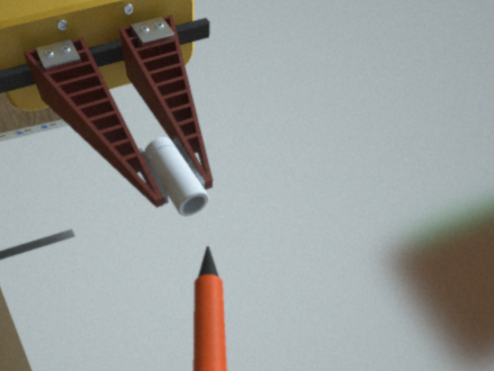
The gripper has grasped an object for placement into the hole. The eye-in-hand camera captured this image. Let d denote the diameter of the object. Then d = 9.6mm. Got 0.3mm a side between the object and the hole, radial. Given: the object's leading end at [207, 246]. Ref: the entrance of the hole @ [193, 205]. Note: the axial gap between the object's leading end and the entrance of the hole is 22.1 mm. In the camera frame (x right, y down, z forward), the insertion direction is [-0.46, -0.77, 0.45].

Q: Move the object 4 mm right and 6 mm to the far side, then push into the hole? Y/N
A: No. Tilt the object's tail end 22° right and 21° to the far side, pivoting on its leading end. Then make that move, and guide it straight in.
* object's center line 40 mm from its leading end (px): [209, 347]
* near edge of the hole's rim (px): [190, 199]
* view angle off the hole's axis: 58°
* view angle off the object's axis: 48°
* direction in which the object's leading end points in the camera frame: [0.01, -0.75, 0.66]
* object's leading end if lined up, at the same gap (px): [220, 246]
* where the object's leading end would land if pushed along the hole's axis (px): [180, 203]
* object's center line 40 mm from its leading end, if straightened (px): [267, 342]
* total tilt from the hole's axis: 30°
